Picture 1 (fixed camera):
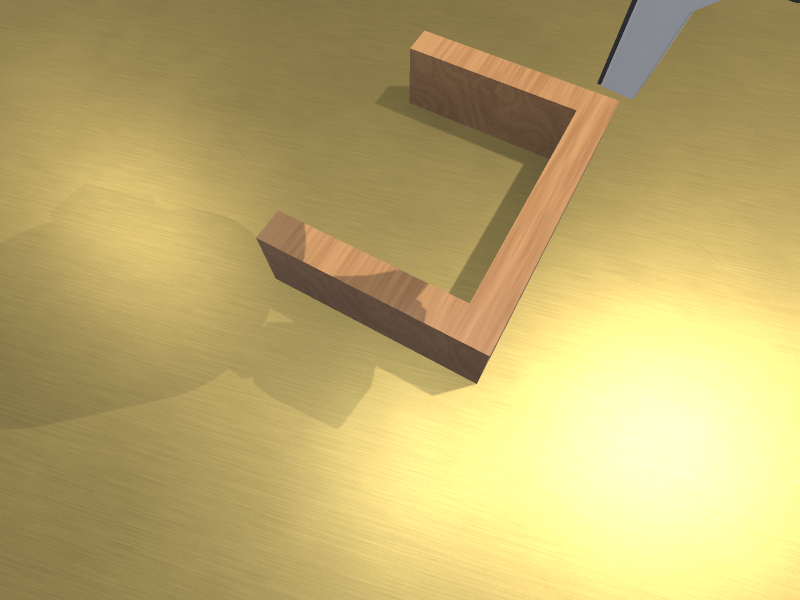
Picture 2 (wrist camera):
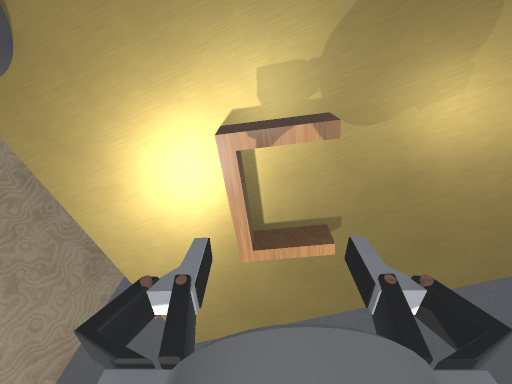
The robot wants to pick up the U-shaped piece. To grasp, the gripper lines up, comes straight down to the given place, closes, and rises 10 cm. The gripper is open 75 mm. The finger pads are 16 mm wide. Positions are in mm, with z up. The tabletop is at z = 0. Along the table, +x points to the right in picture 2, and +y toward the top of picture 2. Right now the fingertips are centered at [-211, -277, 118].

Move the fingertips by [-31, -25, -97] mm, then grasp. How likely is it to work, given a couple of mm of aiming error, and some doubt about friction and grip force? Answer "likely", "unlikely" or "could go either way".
likely

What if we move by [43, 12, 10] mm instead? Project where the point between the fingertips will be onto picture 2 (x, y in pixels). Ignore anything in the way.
[368, 243]

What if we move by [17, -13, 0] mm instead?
[306, 265]

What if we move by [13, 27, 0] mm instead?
[307, 207]

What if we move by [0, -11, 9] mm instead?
[278, 275]

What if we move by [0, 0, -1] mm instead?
[278, 247]

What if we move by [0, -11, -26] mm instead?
[274, 234]

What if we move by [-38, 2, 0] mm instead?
[209, 245]

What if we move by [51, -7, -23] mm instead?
[353, 232]
